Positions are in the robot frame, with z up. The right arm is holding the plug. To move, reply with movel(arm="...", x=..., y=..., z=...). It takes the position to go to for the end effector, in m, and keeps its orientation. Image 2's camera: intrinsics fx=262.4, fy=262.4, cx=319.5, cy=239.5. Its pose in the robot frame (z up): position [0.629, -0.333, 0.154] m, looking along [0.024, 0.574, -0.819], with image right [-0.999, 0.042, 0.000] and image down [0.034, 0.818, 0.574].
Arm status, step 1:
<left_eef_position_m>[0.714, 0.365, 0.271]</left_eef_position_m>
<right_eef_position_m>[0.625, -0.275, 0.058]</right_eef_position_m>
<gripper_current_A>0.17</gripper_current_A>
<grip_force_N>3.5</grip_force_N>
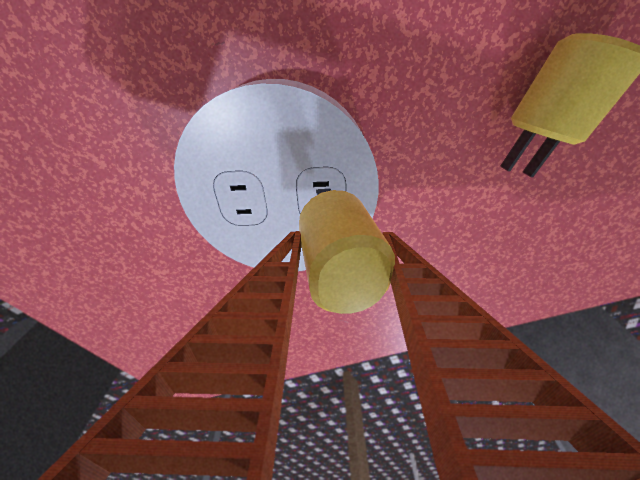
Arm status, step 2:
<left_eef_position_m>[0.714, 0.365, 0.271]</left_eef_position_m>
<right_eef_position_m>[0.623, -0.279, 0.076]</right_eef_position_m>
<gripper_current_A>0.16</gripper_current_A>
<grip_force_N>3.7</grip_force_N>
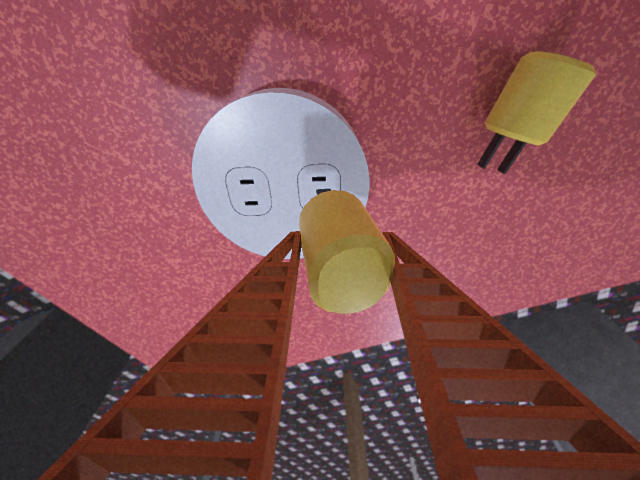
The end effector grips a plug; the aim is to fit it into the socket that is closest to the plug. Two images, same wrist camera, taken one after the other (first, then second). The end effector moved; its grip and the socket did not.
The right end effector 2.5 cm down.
movel(arm="right", x=0.623, y=-0.279, z=0.051)
